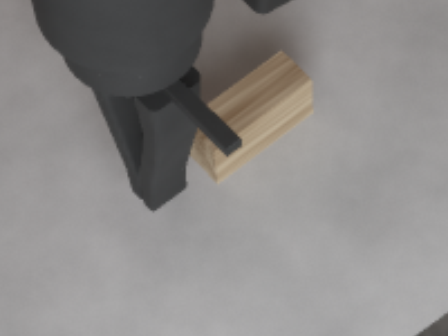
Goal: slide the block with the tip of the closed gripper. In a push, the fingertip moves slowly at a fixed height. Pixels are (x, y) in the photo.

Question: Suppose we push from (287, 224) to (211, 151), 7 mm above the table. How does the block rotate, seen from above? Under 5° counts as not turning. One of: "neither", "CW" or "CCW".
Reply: CW
